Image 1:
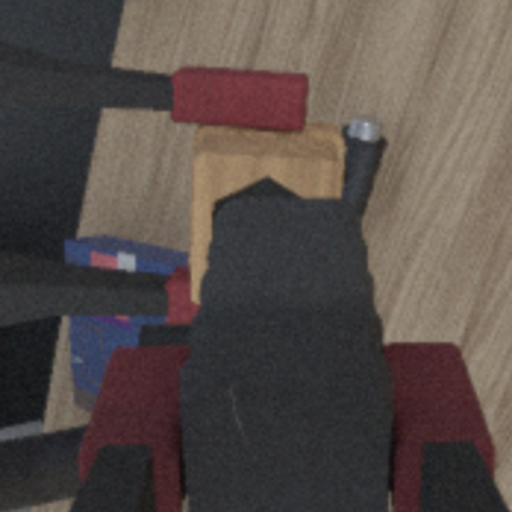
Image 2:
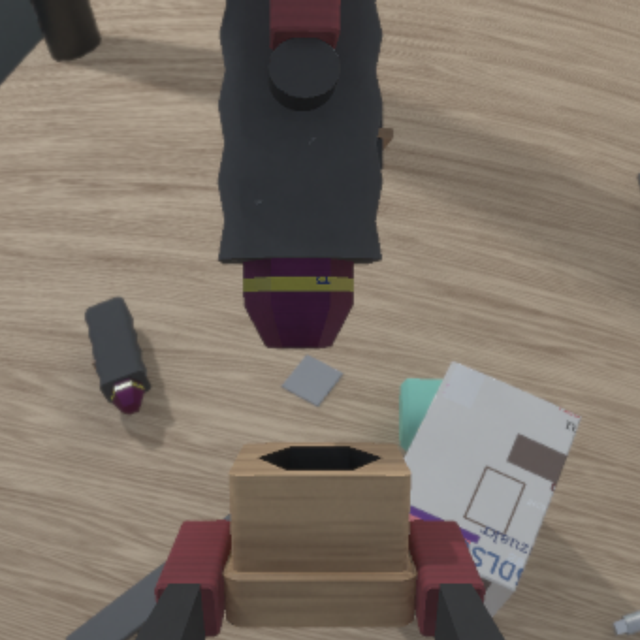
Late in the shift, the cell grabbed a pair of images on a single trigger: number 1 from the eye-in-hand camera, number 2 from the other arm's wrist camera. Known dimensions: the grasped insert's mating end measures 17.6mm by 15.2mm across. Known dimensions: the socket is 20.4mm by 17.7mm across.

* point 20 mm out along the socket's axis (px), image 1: (262, 274)
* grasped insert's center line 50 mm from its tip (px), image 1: (287, 398)
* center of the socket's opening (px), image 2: (320, 457)
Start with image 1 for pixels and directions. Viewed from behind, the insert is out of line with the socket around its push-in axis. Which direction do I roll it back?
Clockwise
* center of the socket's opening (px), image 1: (264, 233)
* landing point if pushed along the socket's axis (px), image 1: (287, 215)
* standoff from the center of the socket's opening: 17.5 mm
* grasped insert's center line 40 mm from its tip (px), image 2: (299, 106)
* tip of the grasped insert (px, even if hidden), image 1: (288, 249)
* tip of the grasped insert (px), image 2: (298, 347)
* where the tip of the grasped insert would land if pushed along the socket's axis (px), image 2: (299, 452)
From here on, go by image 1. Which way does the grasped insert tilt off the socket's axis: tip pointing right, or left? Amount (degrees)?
right, 1 degree
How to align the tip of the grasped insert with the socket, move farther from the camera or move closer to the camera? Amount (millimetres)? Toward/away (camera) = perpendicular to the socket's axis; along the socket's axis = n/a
farther, 3.2 mm
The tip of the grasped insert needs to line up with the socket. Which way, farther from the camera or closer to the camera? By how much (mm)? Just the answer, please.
farther, 3.2 mm
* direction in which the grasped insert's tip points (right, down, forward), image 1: [0.02, -0.46, 0.89]
